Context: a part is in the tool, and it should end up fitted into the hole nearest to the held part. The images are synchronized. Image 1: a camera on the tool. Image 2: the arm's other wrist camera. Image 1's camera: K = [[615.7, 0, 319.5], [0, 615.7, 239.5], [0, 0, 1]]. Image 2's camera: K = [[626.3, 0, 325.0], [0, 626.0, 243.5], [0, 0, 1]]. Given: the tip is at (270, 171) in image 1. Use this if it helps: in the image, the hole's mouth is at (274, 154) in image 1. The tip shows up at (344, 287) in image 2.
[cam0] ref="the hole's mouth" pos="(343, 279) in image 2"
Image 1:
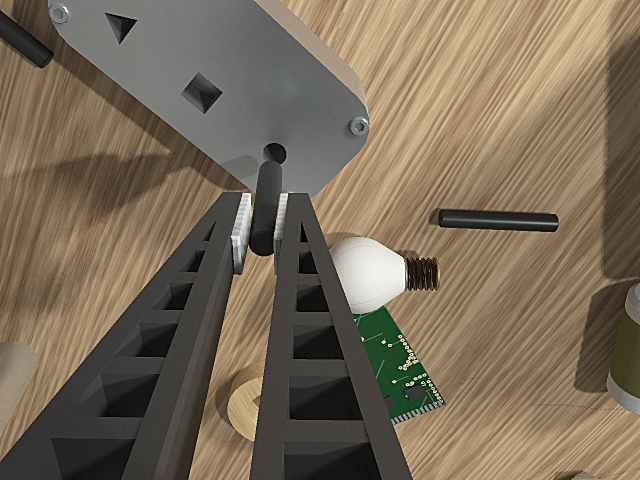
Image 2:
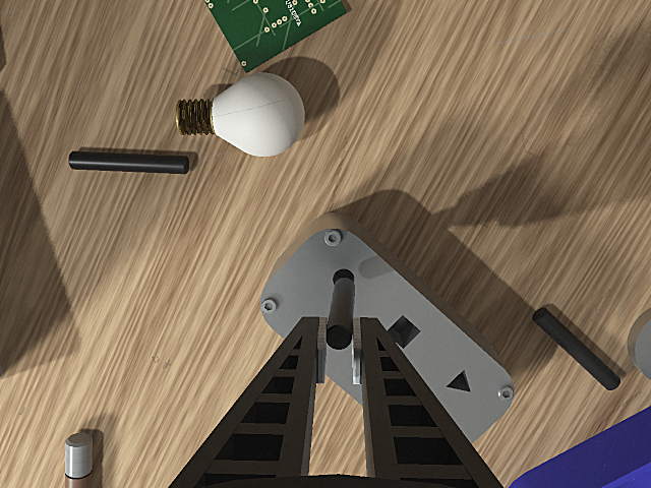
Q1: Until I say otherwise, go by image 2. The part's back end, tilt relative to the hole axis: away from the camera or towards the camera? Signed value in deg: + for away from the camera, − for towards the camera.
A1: 0
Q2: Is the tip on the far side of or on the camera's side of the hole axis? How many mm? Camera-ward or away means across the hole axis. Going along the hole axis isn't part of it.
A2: 0.6 mm to the camera's side
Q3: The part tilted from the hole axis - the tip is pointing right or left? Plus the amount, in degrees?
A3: 2° right
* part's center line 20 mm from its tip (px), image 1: (267, 202)
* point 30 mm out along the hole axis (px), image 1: (265, 200)
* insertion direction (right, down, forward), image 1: [0.01, -0.49, 0.87]
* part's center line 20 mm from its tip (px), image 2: (341, 309)
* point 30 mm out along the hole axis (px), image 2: (343, 309)
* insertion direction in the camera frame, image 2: [0.03, -0.22, 0.97]
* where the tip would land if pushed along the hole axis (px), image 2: (344, 277)
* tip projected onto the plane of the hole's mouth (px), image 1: (273, 156)
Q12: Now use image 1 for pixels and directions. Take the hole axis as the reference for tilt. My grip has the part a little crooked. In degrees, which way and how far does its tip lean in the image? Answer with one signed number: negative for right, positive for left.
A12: 2°
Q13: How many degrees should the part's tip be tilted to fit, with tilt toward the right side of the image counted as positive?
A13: 2°
